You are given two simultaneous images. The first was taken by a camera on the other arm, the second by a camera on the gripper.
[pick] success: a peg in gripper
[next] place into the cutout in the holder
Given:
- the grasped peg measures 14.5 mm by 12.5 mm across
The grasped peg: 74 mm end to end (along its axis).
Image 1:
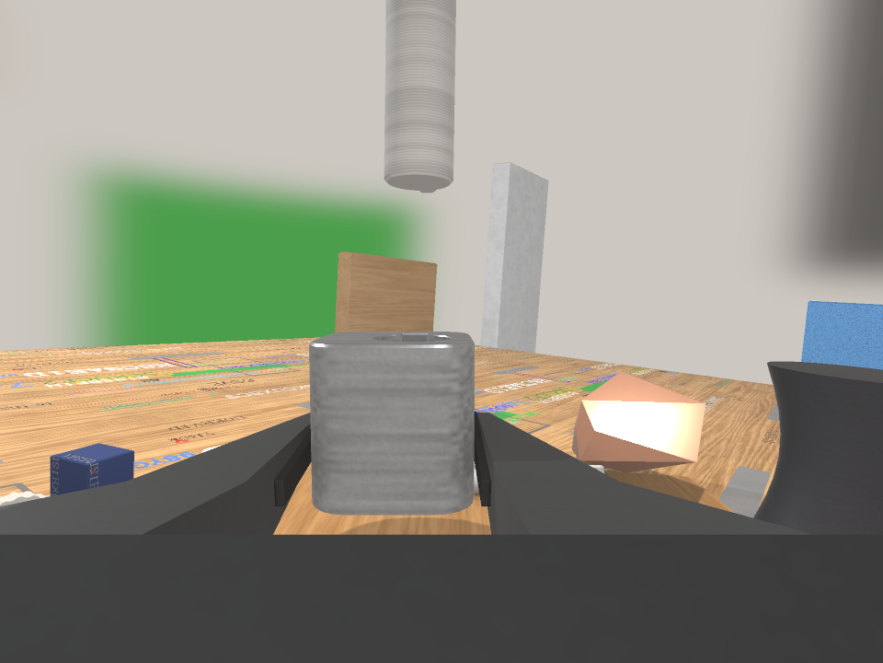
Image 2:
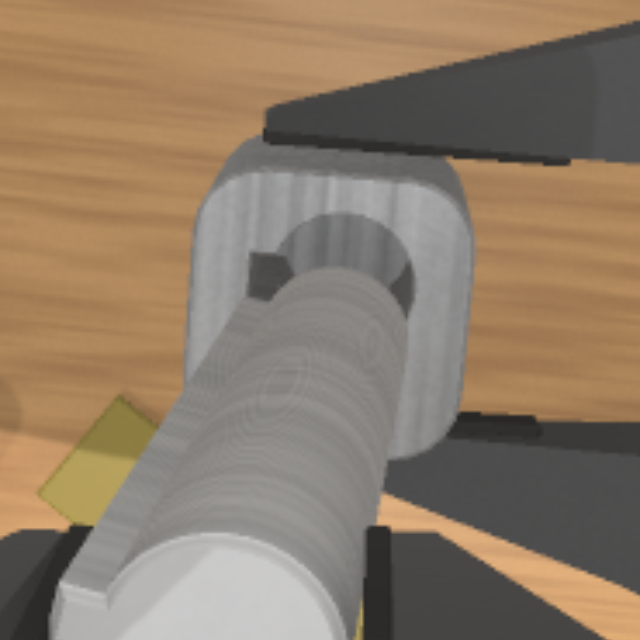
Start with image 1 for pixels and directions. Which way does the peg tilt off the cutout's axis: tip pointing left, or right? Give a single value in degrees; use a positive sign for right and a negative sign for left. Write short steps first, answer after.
Tip at [418, 183]
30 mm back along its center line: [421, 13]
If it were straight, that would be at [418, 8]
The difference has a component of 3.0 px right
At about 5.65 px/mm, that's 3.0 / 5.65 = 0.5 mm
Its tail end leans asin(0.5 / 30) = 1° that way, so its tip points left
Final answer: -1
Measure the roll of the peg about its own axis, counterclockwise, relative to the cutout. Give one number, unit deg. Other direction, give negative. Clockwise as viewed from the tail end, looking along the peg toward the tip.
-10
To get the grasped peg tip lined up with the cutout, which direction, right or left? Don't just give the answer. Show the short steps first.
Tip at [418, 183], cutout at [412, 337]
Gap along the axis ≈ 28.0 mm
Pushed straight in, it lands at [419, 337]
Its miss has a component of 6.9 px right
Scale that way ≈ 5.42 px/mm
Offset = 6.9 / 5.42 = 1.3 mm
Final answer: left
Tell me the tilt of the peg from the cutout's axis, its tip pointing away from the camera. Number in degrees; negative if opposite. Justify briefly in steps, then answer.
If it were straight, the peg would be seen about 101° from end-on
It's seen about 104° from end-on
Its tail end leans 104 - 101 = 3° away from the camera, so its tip points toward the camera
Final answer: -3
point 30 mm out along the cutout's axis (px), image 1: [411, 171]
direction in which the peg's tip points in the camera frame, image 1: [-0.02, 1.00, 0.03]
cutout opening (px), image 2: [341, 286]
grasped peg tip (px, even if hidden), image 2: [335, 338]
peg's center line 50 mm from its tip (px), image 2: [271, 513]
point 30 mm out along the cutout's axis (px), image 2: [333, 358]
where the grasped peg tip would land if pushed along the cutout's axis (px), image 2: [342, 273]
